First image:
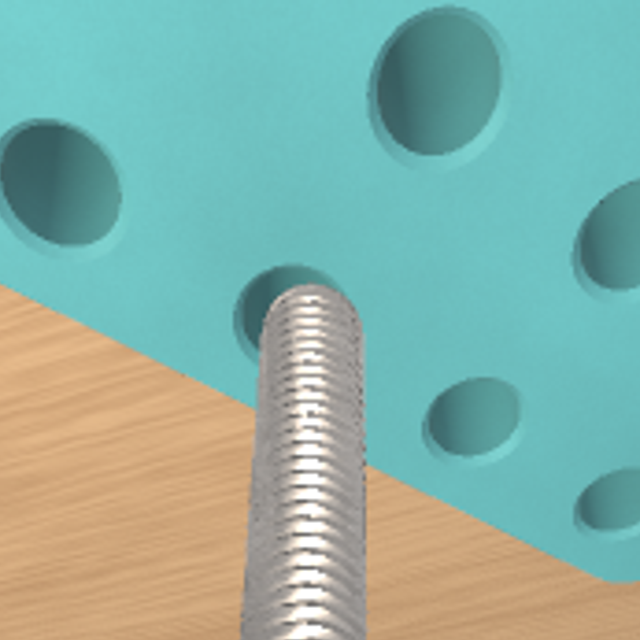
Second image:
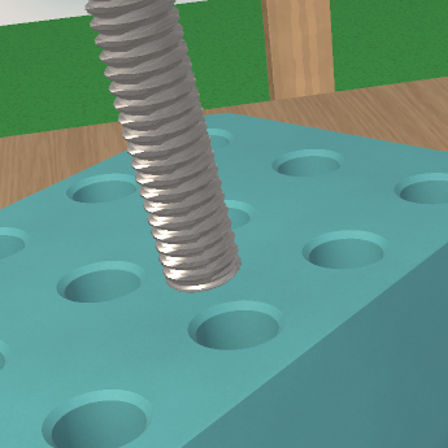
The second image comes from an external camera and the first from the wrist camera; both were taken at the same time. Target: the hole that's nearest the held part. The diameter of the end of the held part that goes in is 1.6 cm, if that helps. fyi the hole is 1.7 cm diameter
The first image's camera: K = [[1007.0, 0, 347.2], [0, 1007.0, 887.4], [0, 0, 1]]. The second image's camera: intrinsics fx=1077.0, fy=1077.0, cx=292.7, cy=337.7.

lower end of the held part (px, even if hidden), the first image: (313, 332)
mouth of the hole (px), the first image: (293, 323)
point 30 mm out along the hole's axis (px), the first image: (300, 456)
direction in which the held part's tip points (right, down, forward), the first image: [0.00, -0.86, 0.52]
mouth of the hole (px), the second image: (236, 324)
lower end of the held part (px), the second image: (203, 273)
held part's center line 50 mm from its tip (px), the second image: (137, 29)
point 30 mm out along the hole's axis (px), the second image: (220, 186)
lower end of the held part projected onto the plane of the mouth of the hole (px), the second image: (209, 318)
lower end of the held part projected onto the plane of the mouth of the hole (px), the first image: (310, 288)

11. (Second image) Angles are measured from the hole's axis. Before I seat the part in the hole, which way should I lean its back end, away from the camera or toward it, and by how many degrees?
Away from the camera, by 2.2 degrees.

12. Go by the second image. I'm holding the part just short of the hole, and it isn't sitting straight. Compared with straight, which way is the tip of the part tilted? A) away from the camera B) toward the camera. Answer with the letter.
A

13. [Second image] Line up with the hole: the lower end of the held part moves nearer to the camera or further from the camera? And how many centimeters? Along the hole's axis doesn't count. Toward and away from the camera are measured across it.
nearer, 0.4 cm

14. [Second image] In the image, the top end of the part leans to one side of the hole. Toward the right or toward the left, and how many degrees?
Toward the left, 6.7°

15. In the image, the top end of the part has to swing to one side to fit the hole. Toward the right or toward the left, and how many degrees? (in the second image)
Toward the right, 6.7°
